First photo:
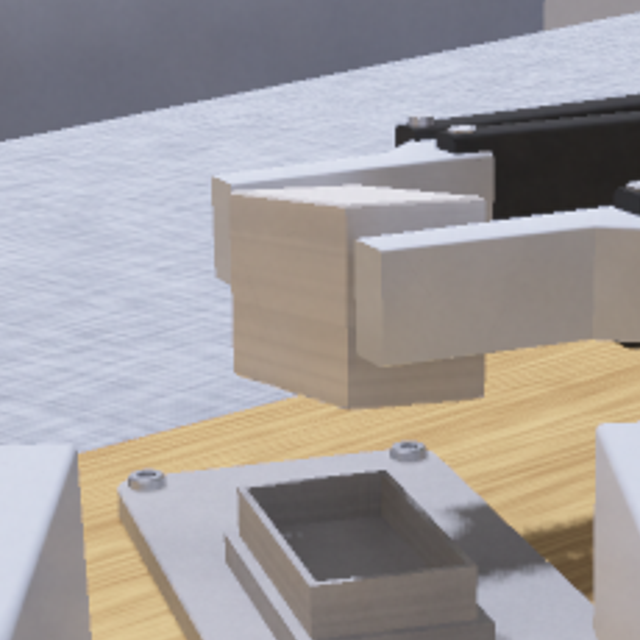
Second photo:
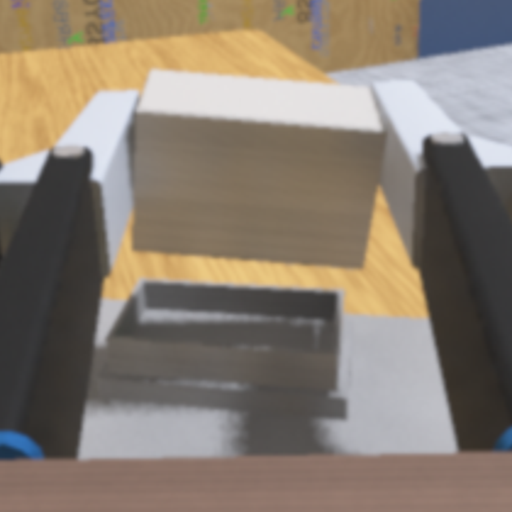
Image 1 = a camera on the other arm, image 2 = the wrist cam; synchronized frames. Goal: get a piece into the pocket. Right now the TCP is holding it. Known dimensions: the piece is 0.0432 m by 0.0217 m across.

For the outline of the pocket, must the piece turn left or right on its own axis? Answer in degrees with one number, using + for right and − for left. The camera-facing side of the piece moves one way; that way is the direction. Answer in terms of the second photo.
-9
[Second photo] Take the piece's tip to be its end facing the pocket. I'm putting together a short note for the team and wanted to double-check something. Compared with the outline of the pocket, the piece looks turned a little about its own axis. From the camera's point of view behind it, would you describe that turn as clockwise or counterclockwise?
Counterclockwise
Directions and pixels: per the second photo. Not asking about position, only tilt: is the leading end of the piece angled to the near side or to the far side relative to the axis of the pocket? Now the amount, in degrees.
4° to the far side
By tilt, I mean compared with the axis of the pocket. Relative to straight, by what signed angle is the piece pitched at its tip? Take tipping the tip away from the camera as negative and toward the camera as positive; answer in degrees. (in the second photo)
-4°
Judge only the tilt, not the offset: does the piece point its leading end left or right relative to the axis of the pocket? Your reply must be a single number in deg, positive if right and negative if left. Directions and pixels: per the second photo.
-7
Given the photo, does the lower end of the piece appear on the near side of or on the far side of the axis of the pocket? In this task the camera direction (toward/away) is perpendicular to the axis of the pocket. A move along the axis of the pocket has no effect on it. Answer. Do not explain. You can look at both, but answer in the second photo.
near side
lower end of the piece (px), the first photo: [353, 387]
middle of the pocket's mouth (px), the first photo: [350, 524]
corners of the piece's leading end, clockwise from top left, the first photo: [237, 375], [356, 366], [480, 399], [349, 410]
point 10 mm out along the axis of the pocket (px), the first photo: [349, 461]
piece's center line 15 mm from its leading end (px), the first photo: [352, 286]
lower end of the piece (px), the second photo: [247, 232]
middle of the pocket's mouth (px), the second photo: [229, 313]
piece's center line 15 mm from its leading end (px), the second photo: [254, 164]
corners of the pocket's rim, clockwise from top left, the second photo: [143, 281], [338, 292], [331, 351], [112, 335]
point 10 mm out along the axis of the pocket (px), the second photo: [227, 271]
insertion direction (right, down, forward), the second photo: [0.05, 0.93, 0.37]
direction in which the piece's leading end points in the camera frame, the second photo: [-0.08, 0.90, 0.43]
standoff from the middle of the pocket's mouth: 20.0 mm
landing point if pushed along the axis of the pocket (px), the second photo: [250, 320]
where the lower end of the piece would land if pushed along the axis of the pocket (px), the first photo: [355, 512]
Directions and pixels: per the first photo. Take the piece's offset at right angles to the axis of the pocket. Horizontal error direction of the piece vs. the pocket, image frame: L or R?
R
